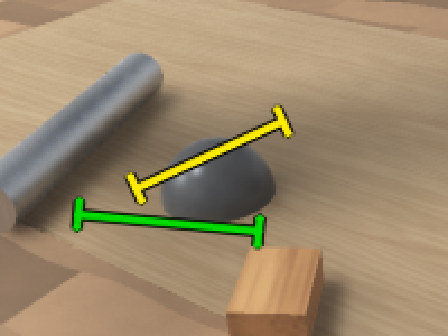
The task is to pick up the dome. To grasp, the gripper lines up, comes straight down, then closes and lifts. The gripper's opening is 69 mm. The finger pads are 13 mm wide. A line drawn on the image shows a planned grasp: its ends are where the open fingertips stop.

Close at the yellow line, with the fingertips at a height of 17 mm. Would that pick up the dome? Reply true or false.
false
